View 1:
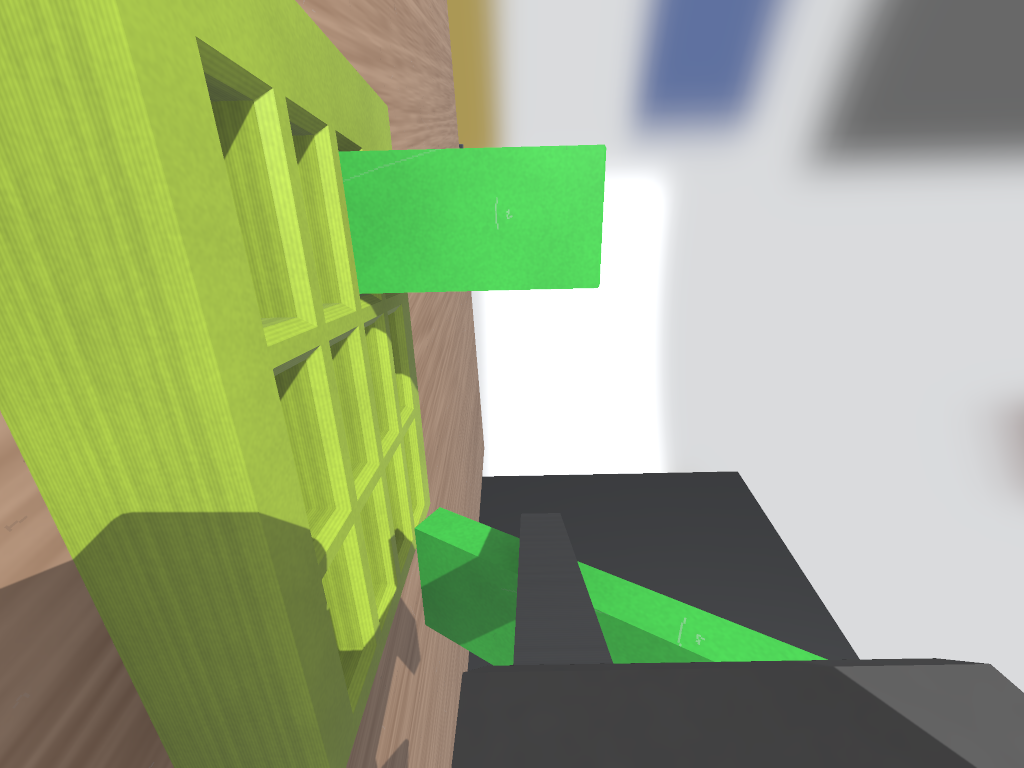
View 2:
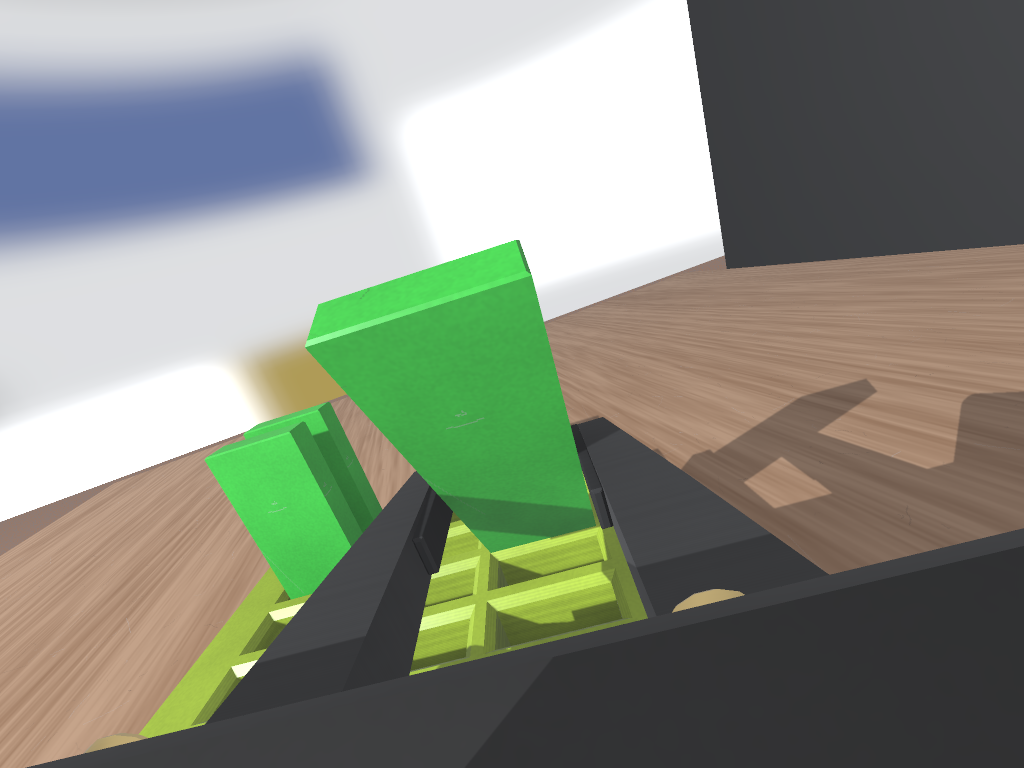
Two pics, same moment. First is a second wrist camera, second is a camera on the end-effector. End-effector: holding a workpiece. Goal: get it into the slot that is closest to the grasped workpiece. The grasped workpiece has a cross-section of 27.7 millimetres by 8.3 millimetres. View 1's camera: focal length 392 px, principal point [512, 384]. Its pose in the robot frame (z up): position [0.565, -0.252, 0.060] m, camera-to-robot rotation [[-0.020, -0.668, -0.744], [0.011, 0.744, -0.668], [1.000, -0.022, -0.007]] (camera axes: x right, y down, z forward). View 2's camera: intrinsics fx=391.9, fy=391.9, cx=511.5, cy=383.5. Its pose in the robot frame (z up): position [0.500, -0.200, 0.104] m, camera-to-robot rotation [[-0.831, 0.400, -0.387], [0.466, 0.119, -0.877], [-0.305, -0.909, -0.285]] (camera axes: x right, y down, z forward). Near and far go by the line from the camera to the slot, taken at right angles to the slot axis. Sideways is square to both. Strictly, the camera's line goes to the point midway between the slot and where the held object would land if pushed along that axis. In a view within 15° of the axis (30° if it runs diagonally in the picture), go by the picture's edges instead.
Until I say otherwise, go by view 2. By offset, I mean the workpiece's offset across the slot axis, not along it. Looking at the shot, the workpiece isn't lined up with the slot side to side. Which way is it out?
Right

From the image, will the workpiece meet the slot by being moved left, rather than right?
Yes

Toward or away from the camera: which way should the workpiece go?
Away from the camera

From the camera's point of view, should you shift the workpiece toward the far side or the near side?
The far side

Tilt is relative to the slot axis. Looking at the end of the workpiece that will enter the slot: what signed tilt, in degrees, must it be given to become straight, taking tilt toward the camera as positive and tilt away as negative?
30°
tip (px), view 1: [430, 565]
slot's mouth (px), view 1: [381, 553]
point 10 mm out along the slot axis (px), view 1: [422, 552]
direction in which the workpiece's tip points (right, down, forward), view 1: [-0.86, -0.15, 0.48]
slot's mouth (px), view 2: [546, 555]
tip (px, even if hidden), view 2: [540, 524]
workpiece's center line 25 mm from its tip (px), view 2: [516, 480]
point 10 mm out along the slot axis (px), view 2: [536, 526]
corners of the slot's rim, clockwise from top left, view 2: [496, 555], [594, 529], [602, 555], [495, 583]
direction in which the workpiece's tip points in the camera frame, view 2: [0.25, 0.64, 0.73]
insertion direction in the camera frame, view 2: [0.30, 0.91, 0.29]
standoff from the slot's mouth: 12.3 mm
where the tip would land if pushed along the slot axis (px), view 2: [552, 561]
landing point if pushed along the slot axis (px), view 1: [378, 566]

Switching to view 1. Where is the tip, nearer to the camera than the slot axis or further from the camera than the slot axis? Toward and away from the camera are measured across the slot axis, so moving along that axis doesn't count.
nearer
